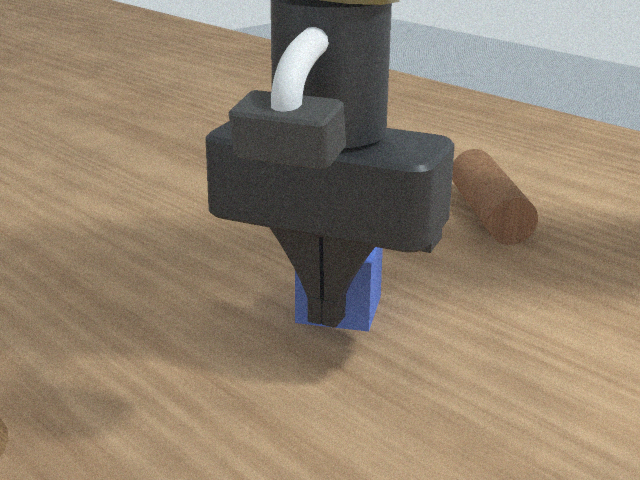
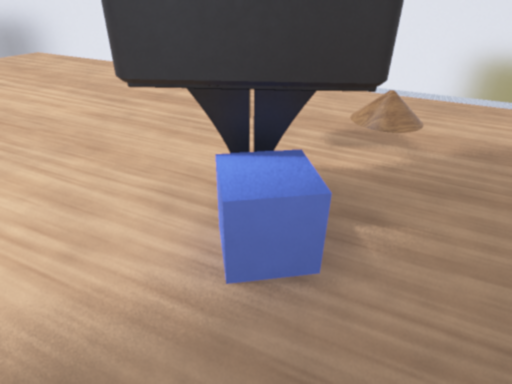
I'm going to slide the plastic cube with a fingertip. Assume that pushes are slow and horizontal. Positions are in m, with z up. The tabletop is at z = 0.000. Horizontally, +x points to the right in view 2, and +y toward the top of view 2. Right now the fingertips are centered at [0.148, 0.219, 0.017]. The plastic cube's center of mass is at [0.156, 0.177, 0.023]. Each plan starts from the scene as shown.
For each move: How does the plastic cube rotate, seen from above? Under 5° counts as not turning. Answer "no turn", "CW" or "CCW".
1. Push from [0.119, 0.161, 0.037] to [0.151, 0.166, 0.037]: CCW
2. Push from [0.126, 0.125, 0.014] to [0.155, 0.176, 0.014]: CW
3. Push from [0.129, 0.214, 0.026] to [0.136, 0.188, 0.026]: CCW
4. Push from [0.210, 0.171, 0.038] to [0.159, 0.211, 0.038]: CCW
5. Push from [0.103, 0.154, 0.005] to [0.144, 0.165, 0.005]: CCW
